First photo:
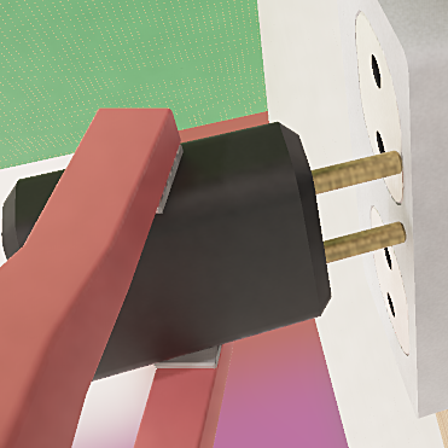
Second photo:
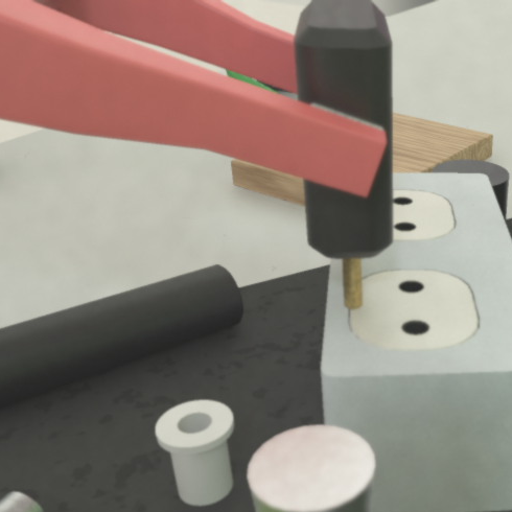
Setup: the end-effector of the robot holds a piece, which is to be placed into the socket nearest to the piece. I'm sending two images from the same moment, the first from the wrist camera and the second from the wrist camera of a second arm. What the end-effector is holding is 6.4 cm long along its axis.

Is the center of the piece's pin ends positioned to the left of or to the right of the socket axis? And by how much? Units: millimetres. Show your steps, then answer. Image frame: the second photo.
Tip at (352,286), socket at (413,306)
Gap along the axis ≈ 0.2 mm
Pushed straight in, it lands at (352,286)
Its miss has a component of 60.2 px to the left
Scale that way ≈ 4.16 px/mm
Offset = 60.2 / 4.16 = 14.5 mm
Final answer: 14.5 mm left

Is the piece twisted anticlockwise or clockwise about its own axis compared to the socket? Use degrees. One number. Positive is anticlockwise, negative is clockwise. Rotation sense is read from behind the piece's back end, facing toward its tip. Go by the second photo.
2

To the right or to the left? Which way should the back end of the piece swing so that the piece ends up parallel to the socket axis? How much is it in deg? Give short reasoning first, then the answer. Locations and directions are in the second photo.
Tip at (352,286)
50 mm back along its center line: (345,81)
If it were straight, that would be at (345,81)
The difference has a component of 0.0 px to the left
At about 4.76 px/mm, that's 0.0 / 4.76 = 0.0 mm
Its back end leans asin(0.0 / 50) = 0° that way
Final answer: 0°

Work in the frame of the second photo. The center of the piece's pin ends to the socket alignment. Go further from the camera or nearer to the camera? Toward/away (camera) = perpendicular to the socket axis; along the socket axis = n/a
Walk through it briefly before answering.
The second photo: tip at (352,286), socket at (413,306)
The first photo: tip at (402,197), socket at (378,110)
Let g be the gap along the axis, d the offset away from the second photo's camera, and s the offset to the right in the second photo
s ≈ -14.5 mm
In the second photo it looks 4.8 mm out along the axis: 0.86 g + 0.51 d + 0.02 s = 4.8
In the first photo it looks 17.0 mm across the axis (down is positive): 0.73 d - 0.68 s = 17.0
Solving: g = 0.1 mm, d = 9.8 mm
Final answer: Nearer
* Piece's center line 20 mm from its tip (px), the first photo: (297,224)
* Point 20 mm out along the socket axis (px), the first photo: (275,134)
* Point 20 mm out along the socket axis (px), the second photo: (414,229)
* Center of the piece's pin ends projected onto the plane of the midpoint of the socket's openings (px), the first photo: (402,197)

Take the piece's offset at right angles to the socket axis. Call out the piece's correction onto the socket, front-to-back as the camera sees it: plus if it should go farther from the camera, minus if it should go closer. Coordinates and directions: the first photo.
+3.1 mm
